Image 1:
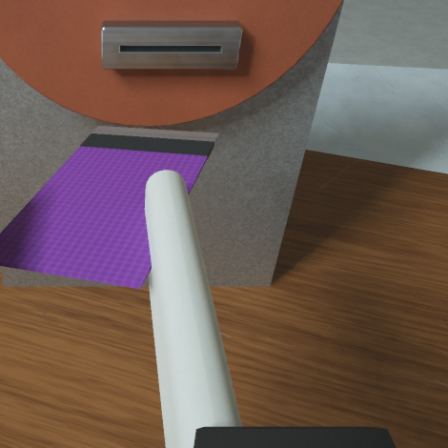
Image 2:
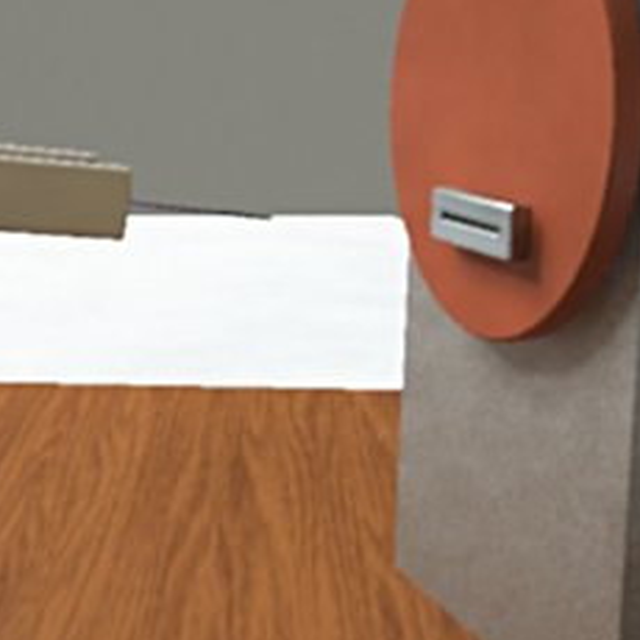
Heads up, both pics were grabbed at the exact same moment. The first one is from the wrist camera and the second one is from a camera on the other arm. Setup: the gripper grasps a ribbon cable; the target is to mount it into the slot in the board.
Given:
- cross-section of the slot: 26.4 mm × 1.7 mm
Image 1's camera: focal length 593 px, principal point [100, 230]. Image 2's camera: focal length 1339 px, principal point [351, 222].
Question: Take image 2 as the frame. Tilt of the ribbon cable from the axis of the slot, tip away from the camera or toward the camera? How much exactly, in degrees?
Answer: Toward, 21°
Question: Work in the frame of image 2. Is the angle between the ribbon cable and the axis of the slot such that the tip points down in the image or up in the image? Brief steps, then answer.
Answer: Tip at [271, 219]
20 mm back along its center line: [175, 208]
If it were straight, that would be at [178, 221]
The difference has a component of 12.9 px up in the image
At about 4.88 px/mm, that's 12.9 / 4.88 = 2.6 mm
Its rear end leans asin(2.6 / 20) = 7° that way, so its tip points down in the image
Answer: Down
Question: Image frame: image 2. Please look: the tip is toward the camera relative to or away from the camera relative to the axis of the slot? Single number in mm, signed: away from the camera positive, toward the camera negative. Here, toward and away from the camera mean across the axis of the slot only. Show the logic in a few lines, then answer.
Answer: Image 2: tip at [271, 219], slot at [468, 222]
Image 1: tip at [156, 131], slot at [170, 49]
Let g be the gap along the axis, d the offset away from image 2's camera, and s the offset downward in image 2
s ≈ -1.5 mm
In image 2 it looks 40.8 mm out along the axis: 0.88 g + 0.47 d = 40.8
In image 1 it looks -6.5 mm across the axis (right is positive): -0.99 d - 0.15 s = -6.5
Solving: g = 42.7 mm, d = 6.8 mm
Answer: 6.8
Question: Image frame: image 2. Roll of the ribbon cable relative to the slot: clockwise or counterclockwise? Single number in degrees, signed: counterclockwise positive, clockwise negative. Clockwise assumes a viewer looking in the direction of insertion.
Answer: 7
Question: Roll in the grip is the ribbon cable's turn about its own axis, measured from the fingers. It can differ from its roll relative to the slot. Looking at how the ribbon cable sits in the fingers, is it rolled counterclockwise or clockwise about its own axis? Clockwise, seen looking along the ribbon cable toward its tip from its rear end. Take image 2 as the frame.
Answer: Counterclockwise
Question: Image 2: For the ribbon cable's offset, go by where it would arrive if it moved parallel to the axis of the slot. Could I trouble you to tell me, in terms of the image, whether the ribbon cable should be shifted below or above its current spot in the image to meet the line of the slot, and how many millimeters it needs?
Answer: Below, 1.5 mm
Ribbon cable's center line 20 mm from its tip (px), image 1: [124, 176]
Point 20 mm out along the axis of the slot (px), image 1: [178, 83]
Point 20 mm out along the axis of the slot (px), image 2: [383, 224]
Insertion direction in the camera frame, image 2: [0.92, -0.02, 0.39]
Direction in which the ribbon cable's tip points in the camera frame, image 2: [0.99, 0.11, 0.04]
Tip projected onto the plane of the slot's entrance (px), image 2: [453, 216]
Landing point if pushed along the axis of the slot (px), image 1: [144, 47]
